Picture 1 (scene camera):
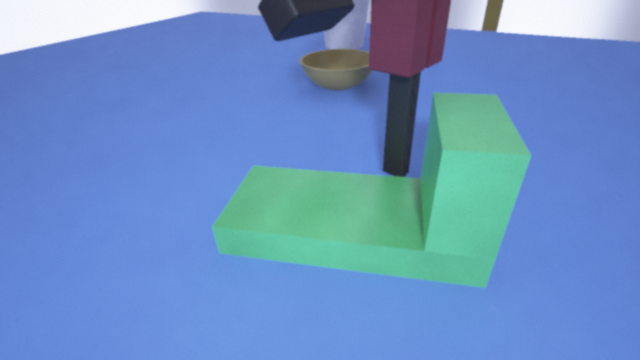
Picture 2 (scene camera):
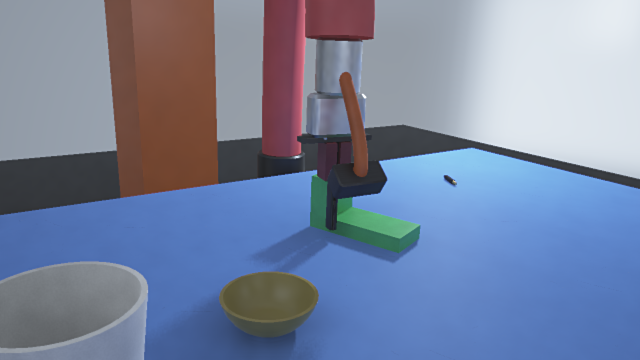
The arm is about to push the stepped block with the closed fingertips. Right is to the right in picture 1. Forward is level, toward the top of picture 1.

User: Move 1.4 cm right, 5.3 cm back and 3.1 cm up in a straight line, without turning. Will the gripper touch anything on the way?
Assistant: Yes
